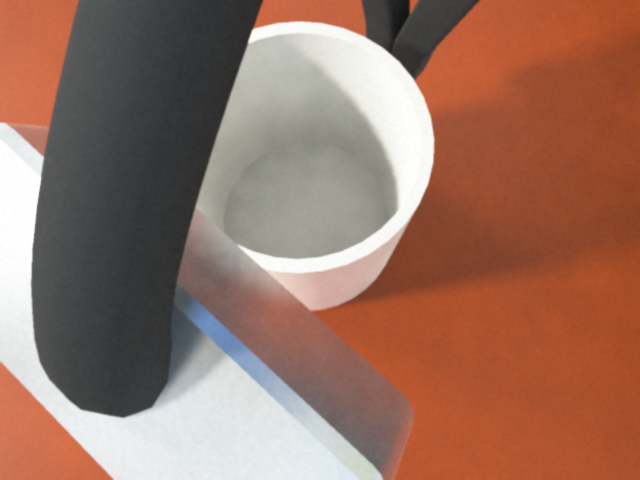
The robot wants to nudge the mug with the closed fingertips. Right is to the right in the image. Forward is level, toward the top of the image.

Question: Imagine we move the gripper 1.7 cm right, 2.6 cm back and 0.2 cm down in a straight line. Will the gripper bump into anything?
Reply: No
